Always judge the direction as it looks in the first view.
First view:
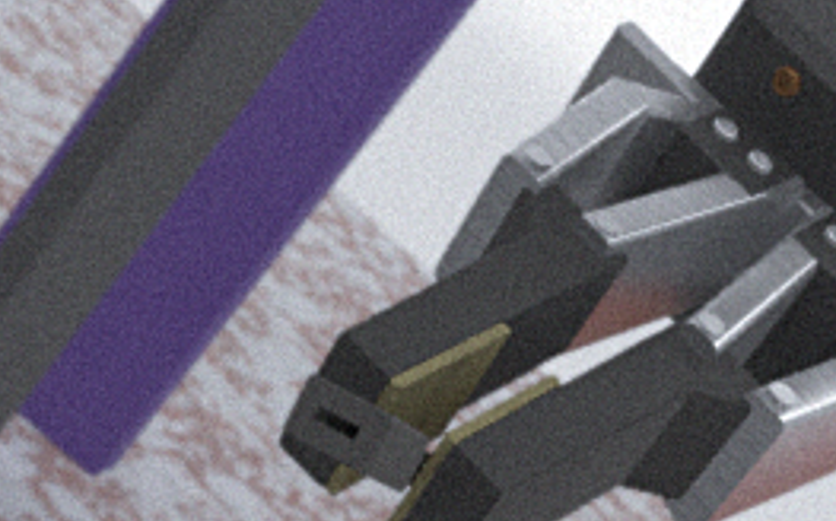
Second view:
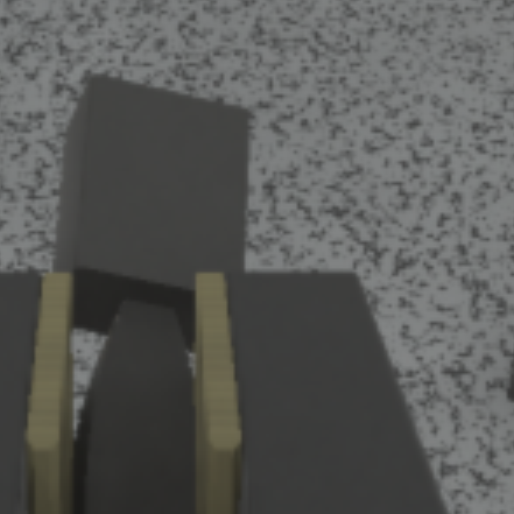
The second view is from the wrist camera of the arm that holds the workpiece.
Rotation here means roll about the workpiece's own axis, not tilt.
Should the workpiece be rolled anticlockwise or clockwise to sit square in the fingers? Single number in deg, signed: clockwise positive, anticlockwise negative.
16
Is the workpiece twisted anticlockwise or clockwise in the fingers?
Anticlockwise
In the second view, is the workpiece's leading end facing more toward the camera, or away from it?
Away
